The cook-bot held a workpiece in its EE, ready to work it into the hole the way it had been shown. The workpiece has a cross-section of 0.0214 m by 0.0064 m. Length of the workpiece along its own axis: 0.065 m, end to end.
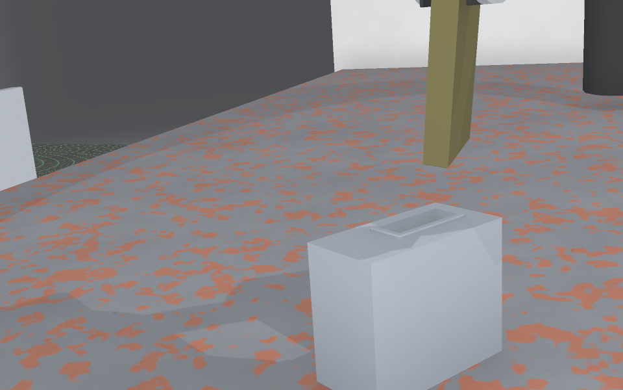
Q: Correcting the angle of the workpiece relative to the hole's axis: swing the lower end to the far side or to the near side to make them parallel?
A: Near side
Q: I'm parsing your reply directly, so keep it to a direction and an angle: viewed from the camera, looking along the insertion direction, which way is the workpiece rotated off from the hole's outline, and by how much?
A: counterclockwise 26°
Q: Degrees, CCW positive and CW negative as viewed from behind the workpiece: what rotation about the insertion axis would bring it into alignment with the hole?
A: -26°
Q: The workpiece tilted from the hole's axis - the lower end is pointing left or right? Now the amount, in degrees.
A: Left, 4 degrees
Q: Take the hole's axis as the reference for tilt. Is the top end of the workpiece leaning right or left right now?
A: Right
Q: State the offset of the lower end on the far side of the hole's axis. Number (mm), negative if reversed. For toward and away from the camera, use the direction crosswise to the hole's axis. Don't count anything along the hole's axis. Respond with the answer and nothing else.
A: -9.2
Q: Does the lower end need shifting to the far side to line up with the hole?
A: Yes
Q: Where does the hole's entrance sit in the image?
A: (418, 220)
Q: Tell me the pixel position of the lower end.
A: (447, 151)
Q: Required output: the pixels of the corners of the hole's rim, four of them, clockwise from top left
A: (377, 227), (435, 208), (457, 213), (399, 233)
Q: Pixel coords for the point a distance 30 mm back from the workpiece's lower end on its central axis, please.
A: (454, 36)
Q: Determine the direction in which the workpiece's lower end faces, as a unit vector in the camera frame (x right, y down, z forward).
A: [0.02, 0.90, 0.44]
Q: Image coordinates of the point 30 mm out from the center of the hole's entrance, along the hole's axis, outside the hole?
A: (415, 114)
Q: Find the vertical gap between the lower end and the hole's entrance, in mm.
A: 21.4 mm
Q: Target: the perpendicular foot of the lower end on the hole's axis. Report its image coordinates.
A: (416, 145)
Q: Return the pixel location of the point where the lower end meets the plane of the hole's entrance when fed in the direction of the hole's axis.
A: (448, 229)
